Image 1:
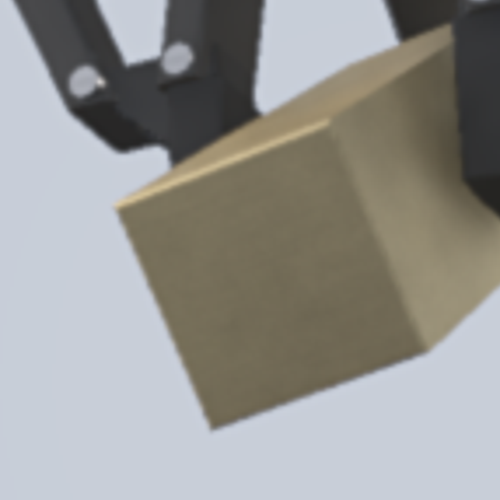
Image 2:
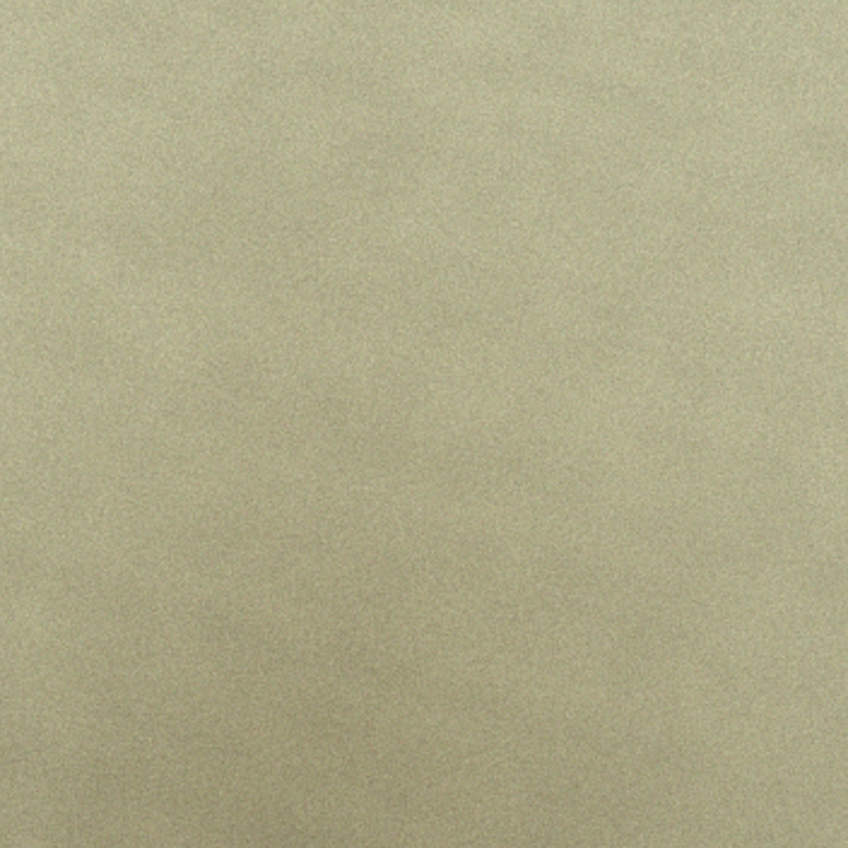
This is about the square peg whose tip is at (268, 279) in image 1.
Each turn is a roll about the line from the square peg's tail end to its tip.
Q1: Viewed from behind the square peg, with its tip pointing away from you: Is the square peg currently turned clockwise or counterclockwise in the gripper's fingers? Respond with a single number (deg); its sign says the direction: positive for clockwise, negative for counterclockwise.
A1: 8

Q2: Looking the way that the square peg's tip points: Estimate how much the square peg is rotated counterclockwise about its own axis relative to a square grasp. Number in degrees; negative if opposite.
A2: -8

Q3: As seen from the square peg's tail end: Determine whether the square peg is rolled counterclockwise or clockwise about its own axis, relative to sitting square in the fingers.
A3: Clockwise

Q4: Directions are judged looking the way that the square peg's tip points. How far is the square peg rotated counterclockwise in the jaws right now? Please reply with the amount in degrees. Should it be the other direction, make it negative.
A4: -8
